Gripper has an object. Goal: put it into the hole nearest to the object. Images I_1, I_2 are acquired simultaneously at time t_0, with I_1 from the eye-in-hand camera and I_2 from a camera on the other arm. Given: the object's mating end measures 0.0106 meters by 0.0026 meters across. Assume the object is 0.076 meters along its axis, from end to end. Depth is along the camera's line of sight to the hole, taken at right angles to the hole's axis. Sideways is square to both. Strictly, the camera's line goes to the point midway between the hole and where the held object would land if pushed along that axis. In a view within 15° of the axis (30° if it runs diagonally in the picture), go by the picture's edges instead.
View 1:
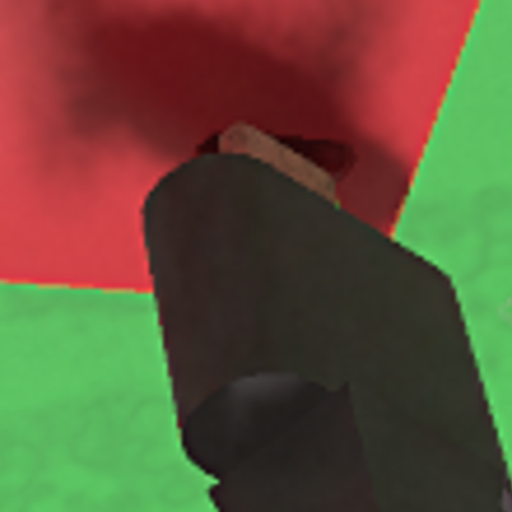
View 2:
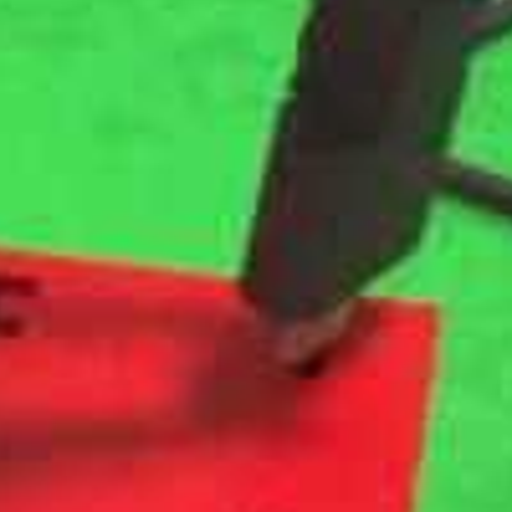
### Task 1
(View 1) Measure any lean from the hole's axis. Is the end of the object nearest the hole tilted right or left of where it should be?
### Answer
right
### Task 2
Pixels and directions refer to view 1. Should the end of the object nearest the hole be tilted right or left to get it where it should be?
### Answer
left
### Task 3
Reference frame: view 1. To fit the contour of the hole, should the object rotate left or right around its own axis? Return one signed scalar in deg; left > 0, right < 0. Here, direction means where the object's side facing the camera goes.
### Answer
+28
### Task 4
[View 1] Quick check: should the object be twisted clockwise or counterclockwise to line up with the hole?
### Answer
counterclockwise
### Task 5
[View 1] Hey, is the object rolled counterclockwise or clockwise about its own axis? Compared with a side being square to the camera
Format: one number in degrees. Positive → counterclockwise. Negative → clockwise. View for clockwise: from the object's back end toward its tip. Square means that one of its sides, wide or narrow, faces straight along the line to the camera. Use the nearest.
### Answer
+35
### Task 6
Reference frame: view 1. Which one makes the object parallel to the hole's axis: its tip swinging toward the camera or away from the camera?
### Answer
Away
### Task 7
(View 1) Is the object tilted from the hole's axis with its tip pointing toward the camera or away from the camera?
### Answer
Toward
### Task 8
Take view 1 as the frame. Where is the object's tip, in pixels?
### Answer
(276, 159)
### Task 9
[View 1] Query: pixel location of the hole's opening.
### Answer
(274, 158)
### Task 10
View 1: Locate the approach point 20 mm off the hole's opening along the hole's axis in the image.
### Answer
(336, 315)
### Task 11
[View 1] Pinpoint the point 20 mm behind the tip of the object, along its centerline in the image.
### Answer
(321, 345)
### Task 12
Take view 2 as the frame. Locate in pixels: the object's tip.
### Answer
(310, 341)
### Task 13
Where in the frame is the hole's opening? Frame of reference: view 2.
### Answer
(312, 345)
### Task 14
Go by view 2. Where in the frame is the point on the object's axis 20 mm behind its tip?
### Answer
(349, 193)
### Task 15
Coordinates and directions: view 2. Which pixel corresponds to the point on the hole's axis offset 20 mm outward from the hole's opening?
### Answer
(325, 189)
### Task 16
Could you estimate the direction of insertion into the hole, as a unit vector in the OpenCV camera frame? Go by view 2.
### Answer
[-0.01, 0.73, 0.69]
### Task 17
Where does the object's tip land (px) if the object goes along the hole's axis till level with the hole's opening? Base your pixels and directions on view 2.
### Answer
(310, 345)
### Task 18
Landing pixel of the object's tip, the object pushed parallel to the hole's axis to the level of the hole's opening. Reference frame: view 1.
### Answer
(275, 156)
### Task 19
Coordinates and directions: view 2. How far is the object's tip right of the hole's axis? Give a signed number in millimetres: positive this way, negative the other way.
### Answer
0
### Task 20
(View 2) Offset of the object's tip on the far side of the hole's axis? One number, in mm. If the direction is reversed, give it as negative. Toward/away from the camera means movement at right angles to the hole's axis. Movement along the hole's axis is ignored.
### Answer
0
